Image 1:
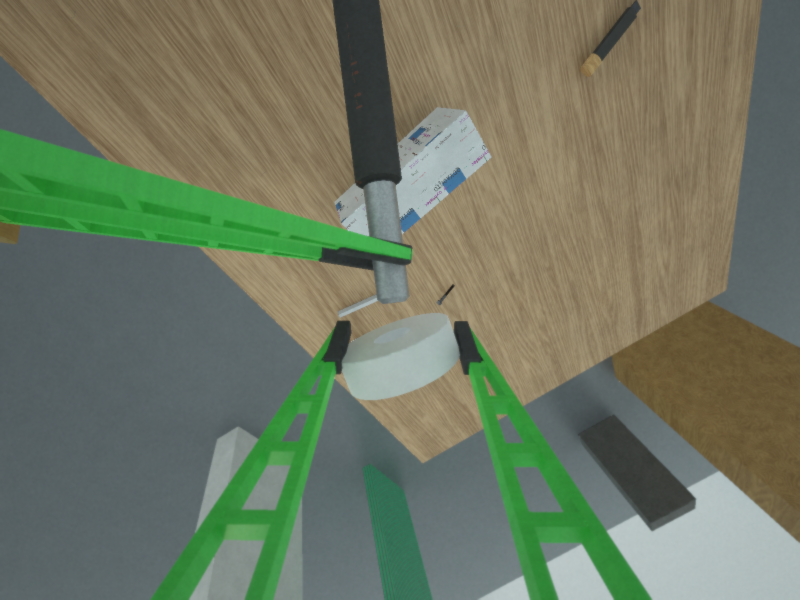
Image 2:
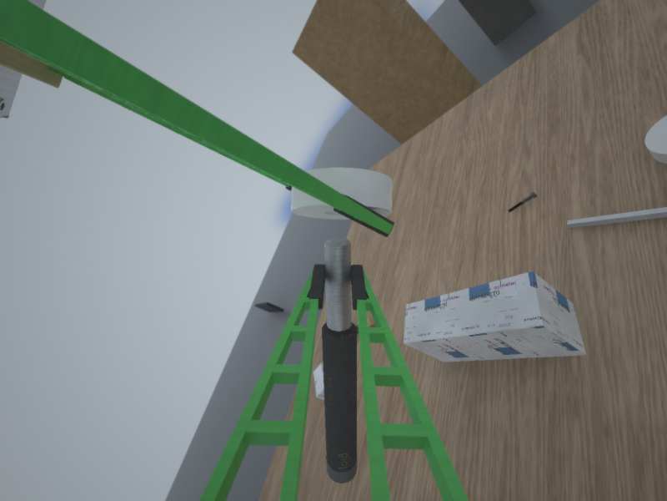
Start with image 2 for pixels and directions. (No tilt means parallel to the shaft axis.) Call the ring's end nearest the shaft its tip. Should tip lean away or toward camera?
away
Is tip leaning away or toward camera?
toward
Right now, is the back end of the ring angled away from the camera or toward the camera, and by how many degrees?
Away from the camera, 16.0 degrees
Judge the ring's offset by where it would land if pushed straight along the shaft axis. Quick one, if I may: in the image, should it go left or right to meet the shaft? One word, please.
left
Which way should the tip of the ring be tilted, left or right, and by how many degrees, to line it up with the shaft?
Right, 2.4 degrees
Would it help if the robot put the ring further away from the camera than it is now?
Yes
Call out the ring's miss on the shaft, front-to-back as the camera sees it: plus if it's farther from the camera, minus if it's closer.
-1.7 mm
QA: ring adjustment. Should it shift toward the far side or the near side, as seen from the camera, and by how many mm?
Far side, 1.7 mm
